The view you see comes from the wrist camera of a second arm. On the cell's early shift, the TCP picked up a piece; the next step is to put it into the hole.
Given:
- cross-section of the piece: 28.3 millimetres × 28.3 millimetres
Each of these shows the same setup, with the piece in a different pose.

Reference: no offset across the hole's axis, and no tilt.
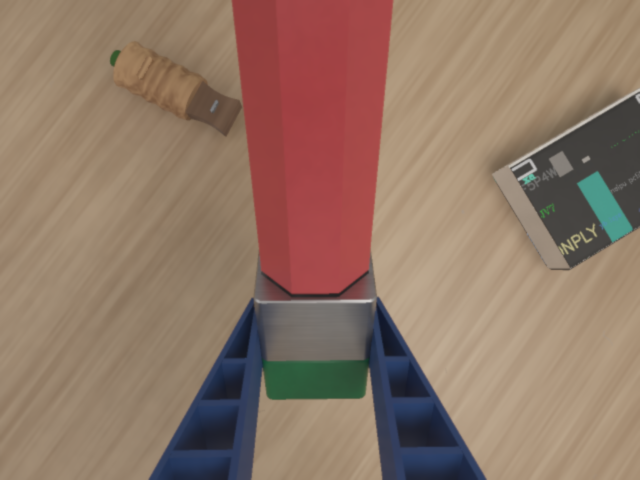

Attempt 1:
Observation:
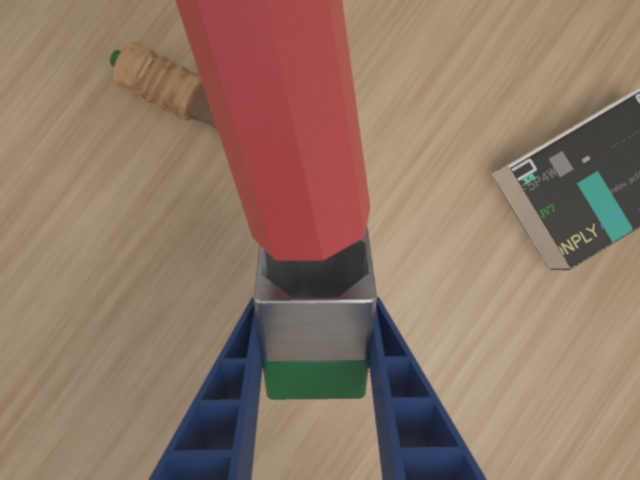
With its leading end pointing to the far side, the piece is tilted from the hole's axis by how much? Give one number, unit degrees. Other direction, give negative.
-4.1
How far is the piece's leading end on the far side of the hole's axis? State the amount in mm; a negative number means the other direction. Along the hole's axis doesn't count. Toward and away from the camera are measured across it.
-2.4

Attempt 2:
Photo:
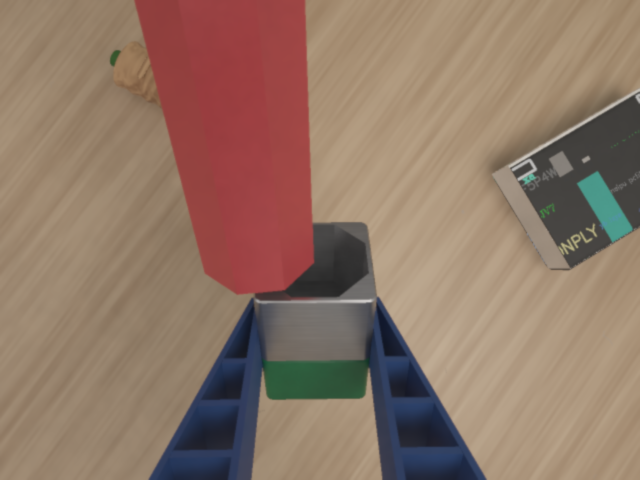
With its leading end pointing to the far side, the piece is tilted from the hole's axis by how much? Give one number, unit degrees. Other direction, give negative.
2.1

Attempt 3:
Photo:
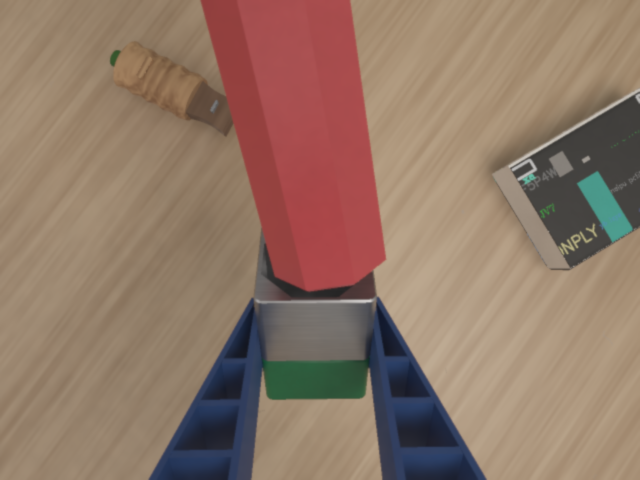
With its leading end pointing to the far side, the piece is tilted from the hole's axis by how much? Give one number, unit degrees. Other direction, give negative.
-12.6
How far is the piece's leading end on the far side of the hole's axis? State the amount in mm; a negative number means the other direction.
-4.7

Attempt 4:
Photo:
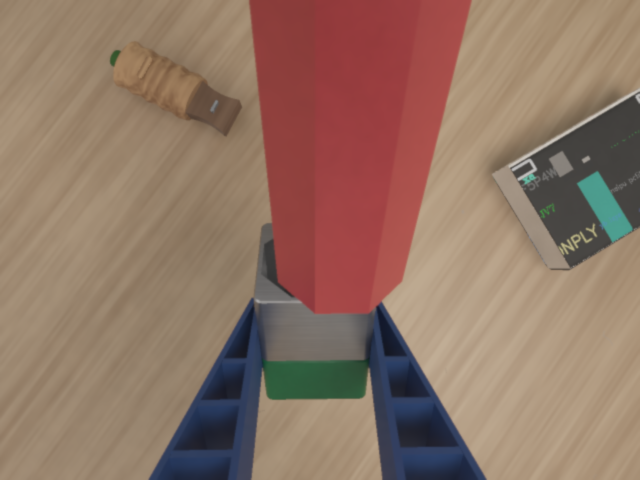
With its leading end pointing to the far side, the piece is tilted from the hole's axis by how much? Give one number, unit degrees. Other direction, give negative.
10.0
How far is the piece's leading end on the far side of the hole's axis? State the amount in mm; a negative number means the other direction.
-14.2

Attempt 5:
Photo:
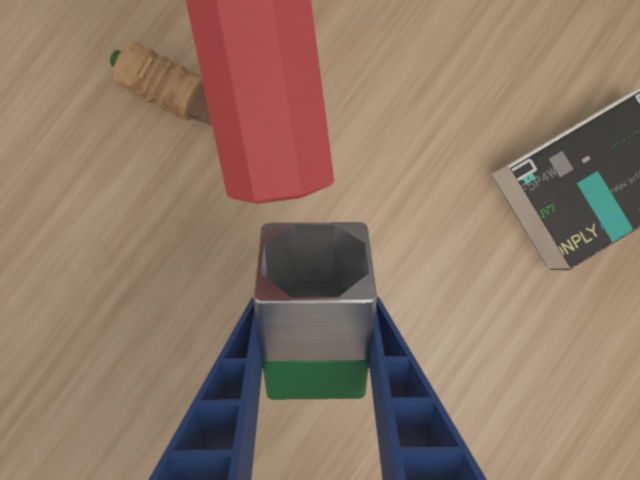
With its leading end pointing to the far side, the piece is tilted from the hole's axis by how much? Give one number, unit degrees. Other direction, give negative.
-20.8
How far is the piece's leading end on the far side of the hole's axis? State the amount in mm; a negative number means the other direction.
12.3

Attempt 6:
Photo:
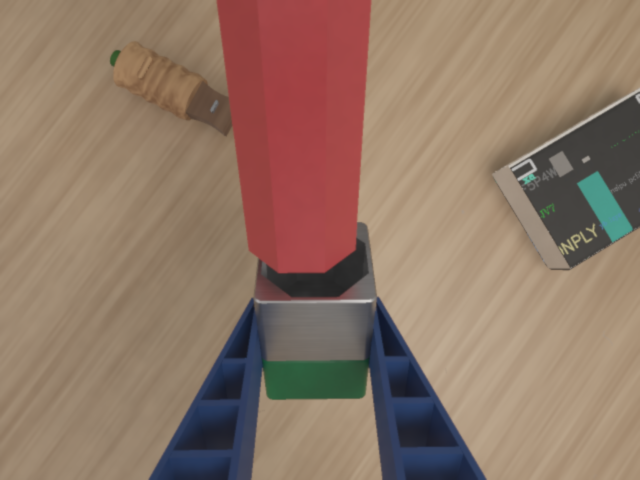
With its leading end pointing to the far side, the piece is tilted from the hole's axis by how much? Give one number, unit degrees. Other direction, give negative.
0.0
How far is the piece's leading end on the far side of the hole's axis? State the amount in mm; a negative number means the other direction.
4.2

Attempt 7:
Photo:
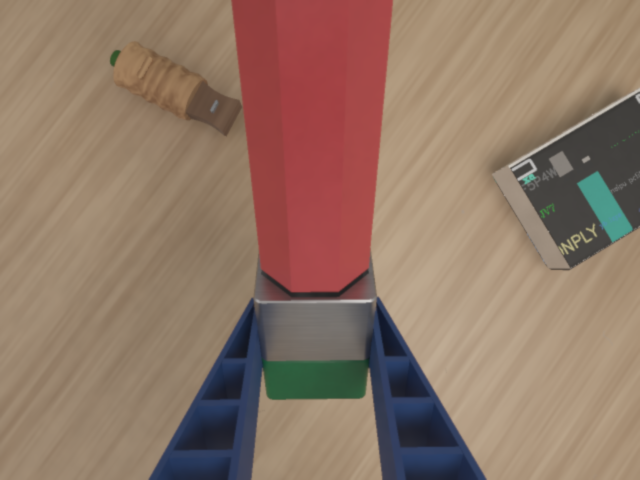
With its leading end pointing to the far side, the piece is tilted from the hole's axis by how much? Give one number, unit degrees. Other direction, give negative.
0.0
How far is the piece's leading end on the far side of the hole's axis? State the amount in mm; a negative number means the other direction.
-0.1
